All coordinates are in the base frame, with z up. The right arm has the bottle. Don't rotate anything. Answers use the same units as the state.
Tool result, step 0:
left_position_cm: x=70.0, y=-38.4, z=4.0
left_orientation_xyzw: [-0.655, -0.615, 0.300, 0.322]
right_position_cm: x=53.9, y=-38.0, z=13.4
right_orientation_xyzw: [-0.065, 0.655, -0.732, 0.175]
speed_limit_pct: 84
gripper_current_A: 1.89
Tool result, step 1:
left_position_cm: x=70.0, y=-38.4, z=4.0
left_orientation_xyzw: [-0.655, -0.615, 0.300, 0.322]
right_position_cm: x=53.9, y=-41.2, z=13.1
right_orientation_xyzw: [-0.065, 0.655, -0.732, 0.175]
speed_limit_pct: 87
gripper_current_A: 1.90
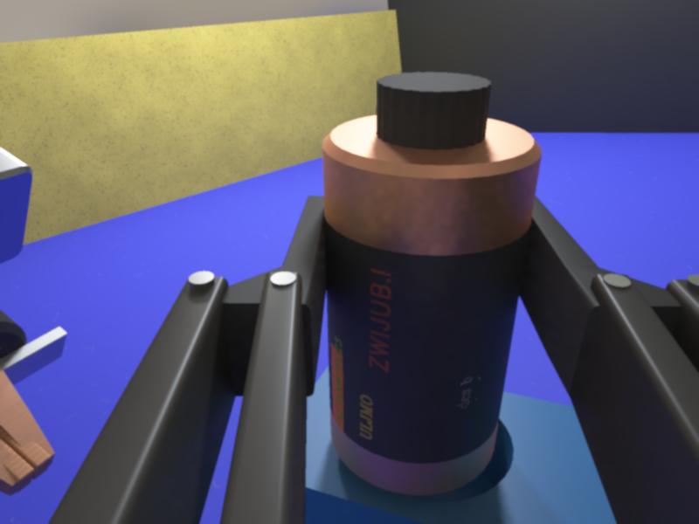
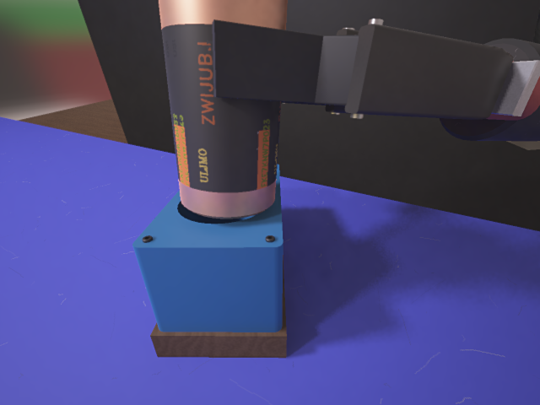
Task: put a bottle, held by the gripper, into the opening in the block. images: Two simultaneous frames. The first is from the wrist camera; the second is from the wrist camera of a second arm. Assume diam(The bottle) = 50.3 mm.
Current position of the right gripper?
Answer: x=53.9, y=-41.2, z=13.1
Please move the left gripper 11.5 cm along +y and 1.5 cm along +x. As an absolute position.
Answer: x=71.5, y=-26.9, z=4.0
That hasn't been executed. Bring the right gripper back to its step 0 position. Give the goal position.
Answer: x=53.9, y=-38.0, z=13.4
